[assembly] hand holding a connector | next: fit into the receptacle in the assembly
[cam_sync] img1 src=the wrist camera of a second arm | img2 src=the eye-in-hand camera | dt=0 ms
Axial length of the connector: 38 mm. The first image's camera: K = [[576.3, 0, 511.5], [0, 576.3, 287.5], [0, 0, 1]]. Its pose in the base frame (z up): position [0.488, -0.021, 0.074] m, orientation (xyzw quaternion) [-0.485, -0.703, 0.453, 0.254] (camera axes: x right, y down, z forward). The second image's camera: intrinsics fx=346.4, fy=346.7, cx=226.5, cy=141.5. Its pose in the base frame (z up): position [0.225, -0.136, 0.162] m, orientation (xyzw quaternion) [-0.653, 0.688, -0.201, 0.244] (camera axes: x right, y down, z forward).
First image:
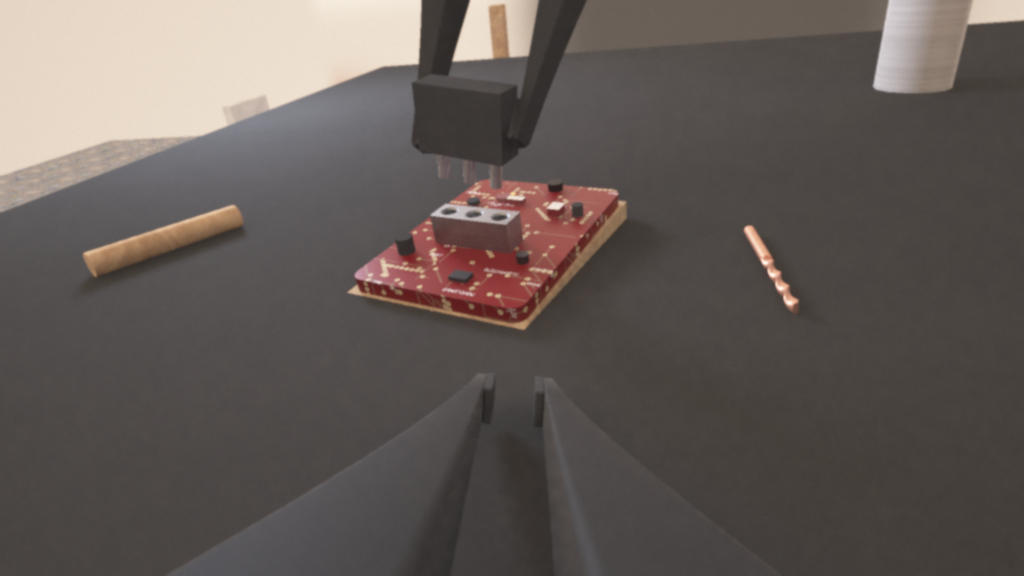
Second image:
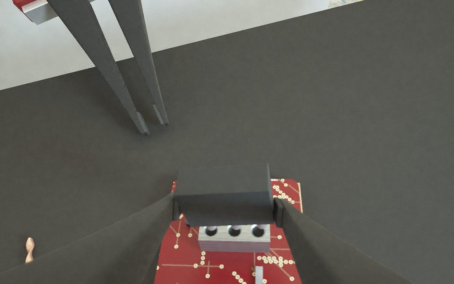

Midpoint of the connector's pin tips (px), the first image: (470, 181)
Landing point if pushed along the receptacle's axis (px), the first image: (474, 209)
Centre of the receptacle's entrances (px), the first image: (474, 213)
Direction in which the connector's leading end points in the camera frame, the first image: [0.02, 0.82, 0.57]
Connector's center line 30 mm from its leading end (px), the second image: (224, 190)
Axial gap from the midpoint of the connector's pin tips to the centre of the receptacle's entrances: 12.2 mm
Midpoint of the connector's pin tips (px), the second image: (236, 225)
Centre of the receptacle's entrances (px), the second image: (234, 230)
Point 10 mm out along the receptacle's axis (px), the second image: (233, 220)
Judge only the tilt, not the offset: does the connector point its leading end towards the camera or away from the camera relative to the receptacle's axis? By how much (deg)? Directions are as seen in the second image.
Towards, 1°
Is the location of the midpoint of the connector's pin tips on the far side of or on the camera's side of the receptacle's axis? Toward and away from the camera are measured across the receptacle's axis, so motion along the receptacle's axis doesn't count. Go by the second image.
Camera's side
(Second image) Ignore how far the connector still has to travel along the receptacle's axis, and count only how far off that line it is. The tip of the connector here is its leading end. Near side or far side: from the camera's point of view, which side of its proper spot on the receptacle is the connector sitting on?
Near side
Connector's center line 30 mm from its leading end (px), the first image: (465, 106)
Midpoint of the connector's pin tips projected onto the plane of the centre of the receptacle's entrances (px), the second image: (237, 236)
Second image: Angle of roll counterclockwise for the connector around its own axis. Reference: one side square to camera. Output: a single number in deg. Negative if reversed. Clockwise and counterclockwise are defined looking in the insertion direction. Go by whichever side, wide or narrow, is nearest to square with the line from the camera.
-19
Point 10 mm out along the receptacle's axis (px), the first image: (470, 190)
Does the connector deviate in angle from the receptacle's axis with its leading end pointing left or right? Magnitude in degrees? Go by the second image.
Right, 6°
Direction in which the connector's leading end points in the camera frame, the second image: [0.18, 0.65, 0.74]
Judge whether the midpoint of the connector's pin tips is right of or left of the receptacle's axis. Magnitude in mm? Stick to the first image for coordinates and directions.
Right, 0.5 mm
